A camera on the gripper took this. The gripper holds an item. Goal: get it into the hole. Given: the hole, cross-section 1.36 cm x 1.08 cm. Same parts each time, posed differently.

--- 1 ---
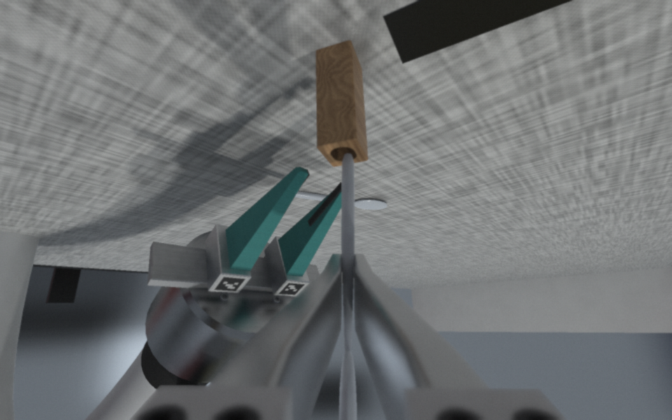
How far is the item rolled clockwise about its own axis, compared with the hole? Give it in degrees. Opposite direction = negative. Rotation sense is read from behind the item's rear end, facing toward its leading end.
+17

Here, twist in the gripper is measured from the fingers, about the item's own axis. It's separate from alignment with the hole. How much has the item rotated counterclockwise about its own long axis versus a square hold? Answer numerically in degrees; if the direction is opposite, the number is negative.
0

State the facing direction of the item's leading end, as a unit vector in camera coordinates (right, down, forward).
[0.01, -0.95, 0.31]

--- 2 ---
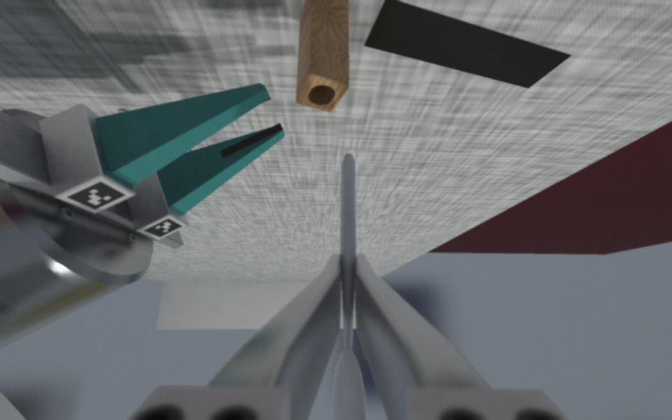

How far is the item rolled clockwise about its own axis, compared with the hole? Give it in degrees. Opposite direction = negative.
-3

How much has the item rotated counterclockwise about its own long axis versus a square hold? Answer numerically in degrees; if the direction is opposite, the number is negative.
-23

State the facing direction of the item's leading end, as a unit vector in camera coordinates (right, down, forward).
[0.01, -0.95, 0.30]

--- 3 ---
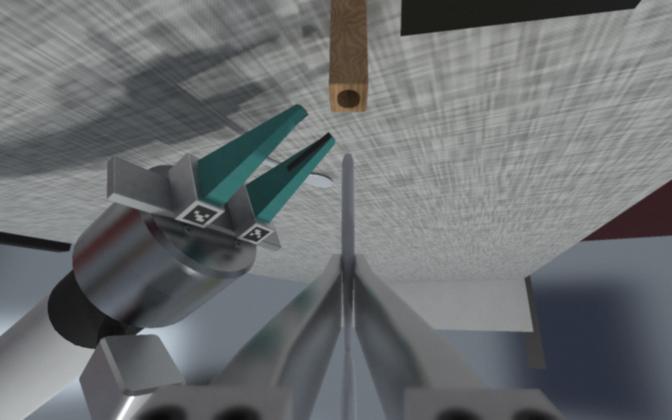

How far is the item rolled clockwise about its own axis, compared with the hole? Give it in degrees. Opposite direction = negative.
0

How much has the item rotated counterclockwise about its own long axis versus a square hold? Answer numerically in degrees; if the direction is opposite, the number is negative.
0

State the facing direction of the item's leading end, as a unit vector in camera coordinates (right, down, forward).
[0.01, -0.95, 0.30]

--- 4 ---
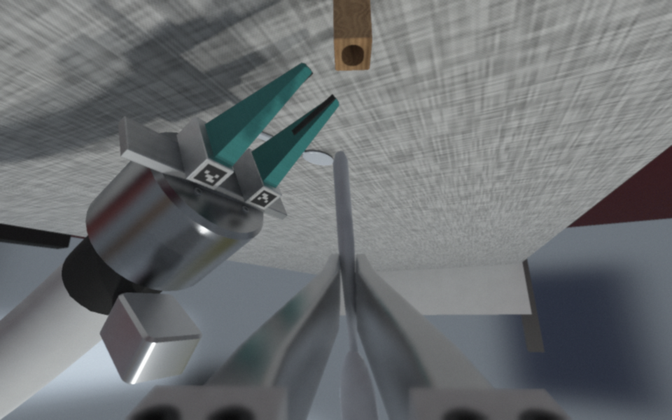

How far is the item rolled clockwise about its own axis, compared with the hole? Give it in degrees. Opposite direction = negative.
+25

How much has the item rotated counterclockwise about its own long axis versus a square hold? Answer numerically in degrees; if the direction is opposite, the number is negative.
-26

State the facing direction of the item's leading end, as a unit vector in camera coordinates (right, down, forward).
[-0.07, -0.97, 0.24]

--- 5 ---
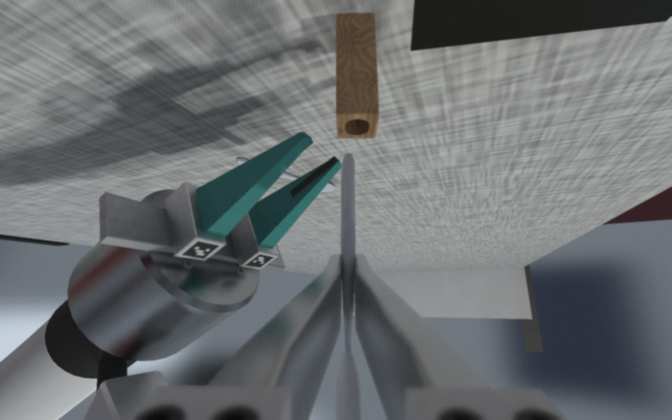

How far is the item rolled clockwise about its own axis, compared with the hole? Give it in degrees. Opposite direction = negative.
+16

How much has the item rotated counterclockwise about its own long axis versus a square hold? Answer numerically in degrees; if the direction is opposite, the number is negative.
-16

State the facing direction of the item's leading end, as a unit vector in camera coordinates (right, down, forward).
[0.01, -0.95, 0.30]

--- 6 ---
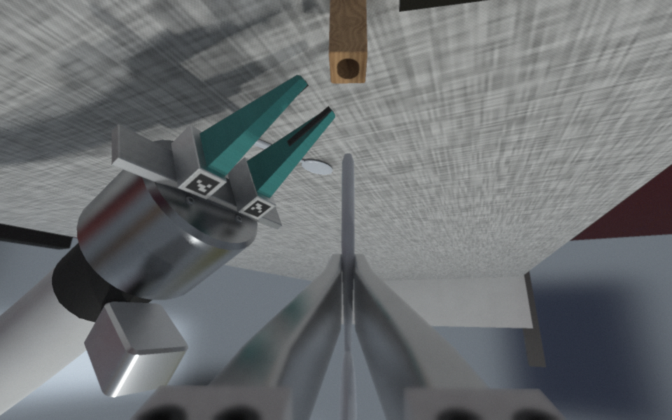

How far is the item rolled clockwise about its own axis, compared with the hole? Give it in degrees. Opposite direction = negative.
0

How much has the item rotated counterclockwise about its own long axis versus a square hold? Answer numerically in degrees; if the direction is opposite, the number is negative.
0

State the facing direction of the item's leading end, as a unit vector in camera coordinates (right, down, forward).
[0.01, -0.95, 0.30]

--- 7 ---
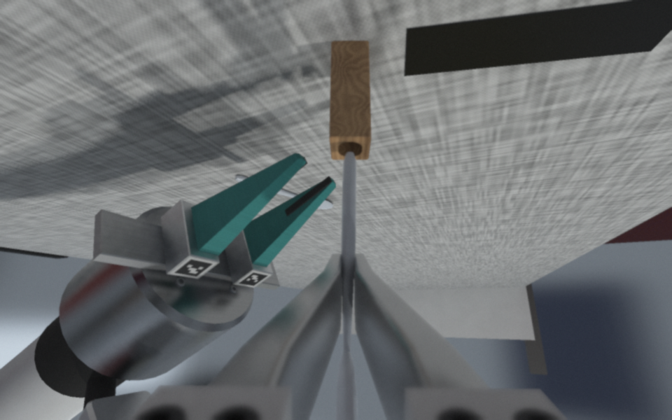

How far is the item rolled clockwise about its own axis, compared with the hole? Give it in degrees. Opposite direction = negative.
+10

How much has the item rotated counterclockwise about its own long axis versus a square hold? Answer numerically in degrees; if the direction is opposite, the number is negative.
-10

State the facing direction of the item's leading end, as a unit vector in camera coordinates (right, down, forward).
[0.02, -0.96, 0.27]

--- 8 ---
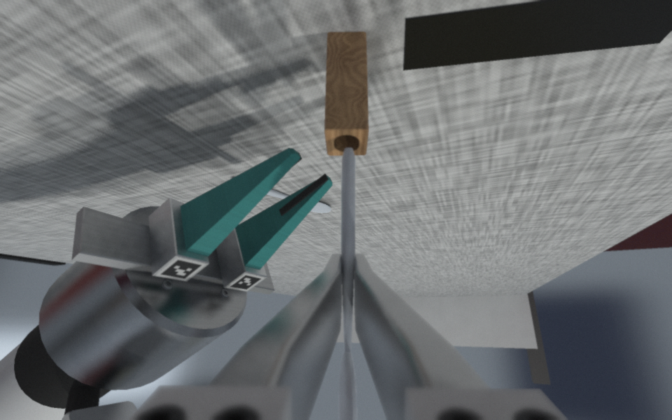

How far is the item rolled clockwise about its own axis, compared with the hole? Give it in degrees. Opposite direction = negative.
+7

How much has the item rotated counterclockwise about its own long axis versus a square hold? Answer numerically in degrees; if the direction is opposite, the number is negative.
-7

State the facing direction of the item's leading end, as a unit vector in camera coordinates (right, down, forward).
[0.01, -0.99, 0.14]
